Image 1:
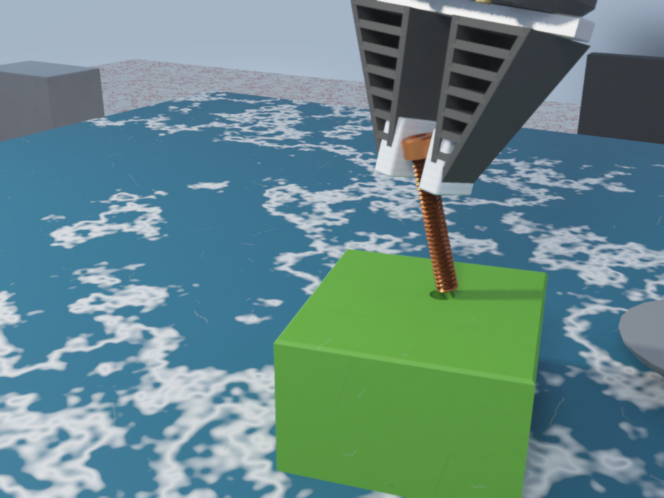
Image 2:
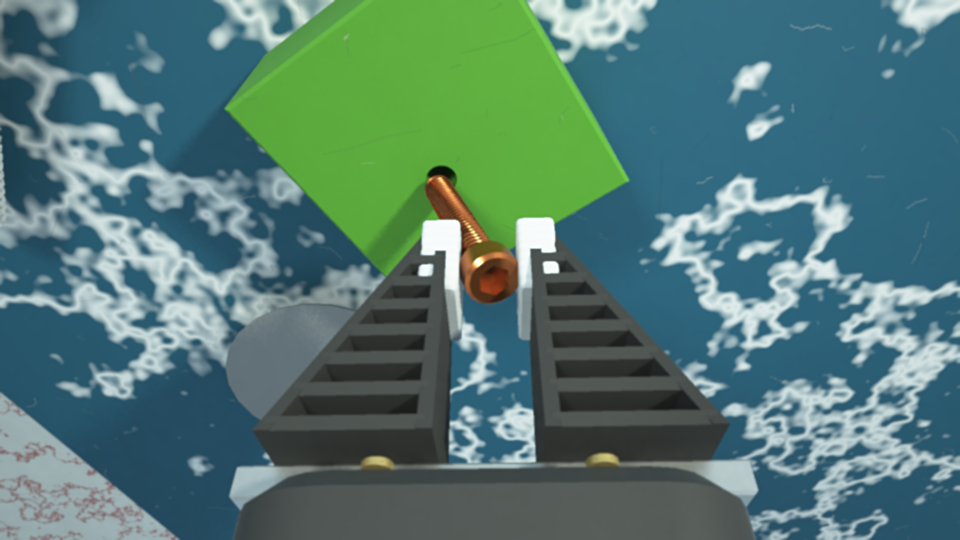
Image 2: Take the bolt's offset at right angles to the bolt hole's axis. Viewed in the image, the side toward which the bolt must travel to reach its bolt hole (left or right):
Right

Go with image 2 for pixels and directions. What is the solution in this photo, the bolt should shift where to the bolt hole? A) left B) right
B

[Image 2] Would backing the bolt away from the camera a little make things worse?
Yes

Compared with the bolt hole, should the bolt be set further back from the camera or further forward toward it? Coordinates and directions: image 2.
Further forward

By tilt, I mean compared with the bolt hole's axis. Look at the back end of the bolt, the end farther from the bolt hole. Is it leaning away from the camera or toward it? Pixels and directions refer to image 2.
Toward it

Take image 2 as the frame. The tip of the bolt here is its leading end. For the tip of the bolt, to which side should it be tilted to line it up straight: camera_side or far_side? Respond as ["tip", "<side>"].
["tip", "camera_side"]

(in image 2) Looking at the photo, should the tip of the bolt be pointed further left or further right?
It should be pointed further right.

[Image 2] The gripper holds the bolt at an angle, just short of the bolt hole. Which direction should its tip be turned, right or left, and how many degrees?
Right, 13 degrees
